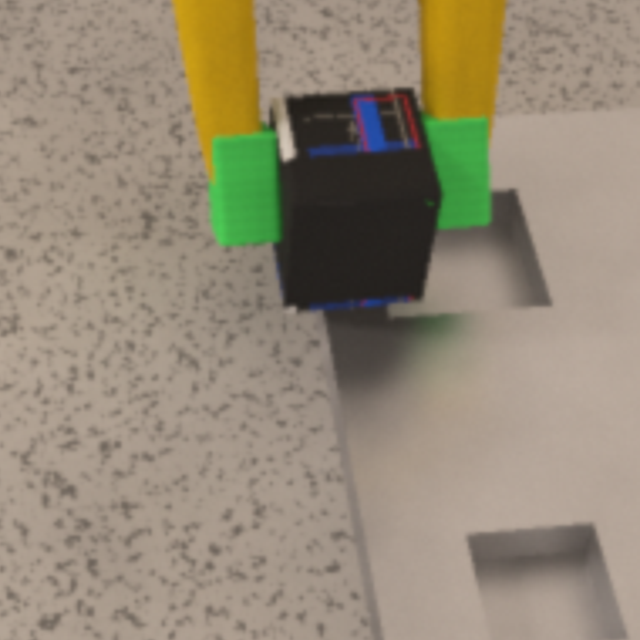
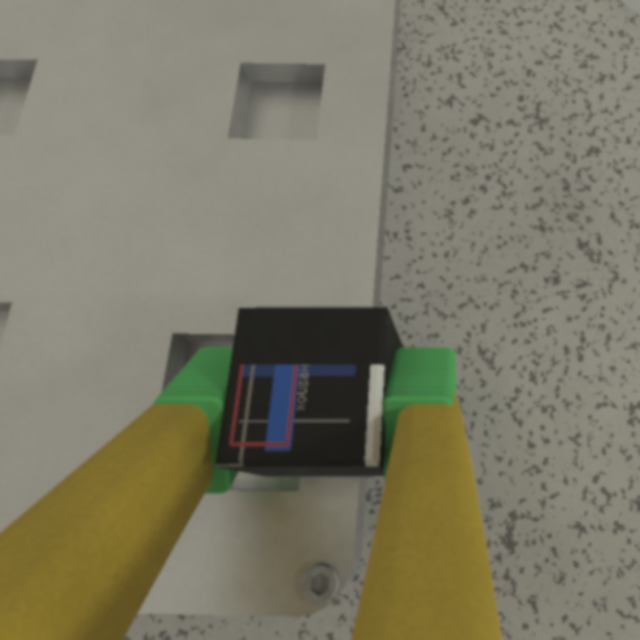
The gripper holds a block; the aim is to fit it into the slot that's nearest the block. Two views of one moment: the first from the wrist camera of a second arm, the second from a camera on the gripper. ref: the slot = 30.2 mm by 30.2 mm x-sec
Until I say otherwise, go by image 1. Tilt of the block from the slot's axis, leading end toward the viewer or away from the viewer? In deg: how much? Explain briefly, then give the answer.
Leading end at (342, 256)
30 mm back along its center line: (355, 143)
If it were straight, that would be at (353, 136)
The difference has a component of 6.5 px toward the viewer
At about 4.04 px/mm, that's 6.5 / 4.04 = 1.6 mm
Its rear end leans asin(1.6 / 30) = 3° that way, so its leading end points away from the viewer
Answer: Away, 3 deg
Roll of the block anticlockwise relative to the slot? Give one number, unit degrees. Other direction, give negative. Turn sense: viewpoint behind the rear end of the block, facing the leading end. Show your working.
Across its leading end, its midline runs from (280, 262) to (403, 251)
Matched to the slot, that would run from (280, 261) to (403, 252)
So it's rolled about 1° anticlockwise
Answer: 1
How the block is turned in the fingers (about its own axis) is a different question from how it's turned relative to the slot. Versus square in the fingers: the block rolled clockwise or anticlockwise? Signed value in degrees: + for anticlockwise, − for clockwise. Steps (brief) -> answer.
Across its leading end, its midline runs from (280, 262) to (403, 251)
Square in the fingers, that would run from (280, 262) to (403, 251)
So it's rolled about 0°
Answer: 0
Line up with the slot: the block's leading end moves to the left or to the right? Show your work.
Leading end at (342, 256), slot at (455, 250)
Gap along the axis ≈ 0.8 mm
Pushed straight in, it lands at (341, 259)
Its miss has a component of 111.1 px to the left
Scale that way ≈ 5.36 px/mm
Offset = 111.1 / 5.36 = 20.7 mm
Answer: Right
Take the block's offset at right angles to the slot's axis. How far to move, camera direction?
6.1 mm away from the camera.
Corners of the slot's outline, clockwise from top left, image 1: (363, 199), (516, 189), (552, 305), (389, 317)
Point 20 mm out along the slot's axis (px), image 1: (469, 173)
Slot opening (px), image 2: (232, 409)
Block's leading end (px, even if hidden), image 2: (338, 409)
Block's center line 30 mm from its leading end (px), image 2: (304, 382)
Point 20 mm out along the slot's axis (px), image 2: (195, 399)
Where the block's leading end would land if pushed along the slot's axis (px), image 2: (339, 409)
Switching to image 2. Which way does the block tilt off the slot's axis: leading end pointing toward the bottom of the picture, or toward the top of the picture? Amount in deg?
Down, 3 deg
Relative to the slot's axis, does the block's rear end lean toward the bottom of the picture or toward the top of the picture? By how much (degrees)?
Up, 3 deg
